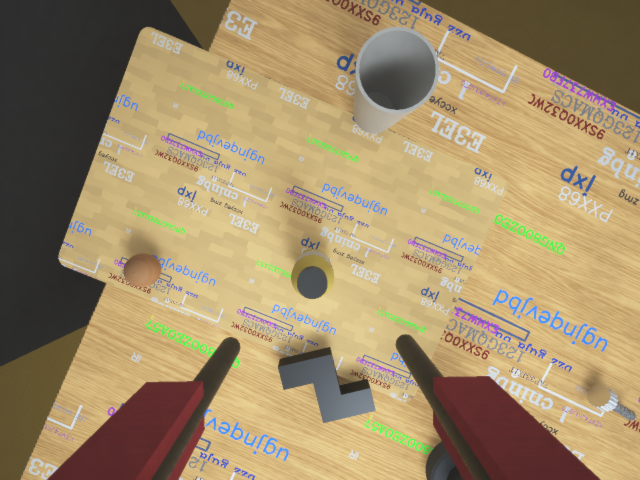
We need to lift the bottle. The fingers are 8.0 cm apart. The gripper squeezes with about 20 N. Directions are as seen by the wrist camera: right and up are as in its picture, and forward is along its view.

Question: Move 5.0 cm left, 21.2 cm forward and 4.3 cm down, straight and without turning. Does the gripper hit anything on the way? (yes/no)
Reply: no

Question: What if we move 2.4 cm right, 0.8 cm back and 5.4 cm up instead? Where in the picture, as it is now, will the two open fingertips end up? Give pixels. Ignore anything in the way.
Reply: [284, 242] and [447, 240]

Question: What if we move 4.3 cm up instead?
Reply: [240, 262] and [395, 260]

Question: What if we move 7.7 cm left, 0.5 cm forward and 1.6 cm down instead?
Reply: [97, 373] and [249, 370]

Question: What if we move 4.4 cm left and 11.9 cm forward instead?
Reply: [222, 303] and [314, 301]

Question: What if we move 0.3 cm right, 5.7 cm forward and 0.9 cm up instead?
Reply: [264, 306] and [380, 304]

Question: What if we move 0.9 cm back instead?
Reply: [236, 352] and [399, 349]

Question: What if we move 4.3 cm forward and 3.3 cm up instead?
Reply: [256, 274] and [380, 272]

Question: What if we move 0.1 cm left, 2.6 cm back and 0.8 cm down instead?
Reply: [223, 385] and [406, 381]
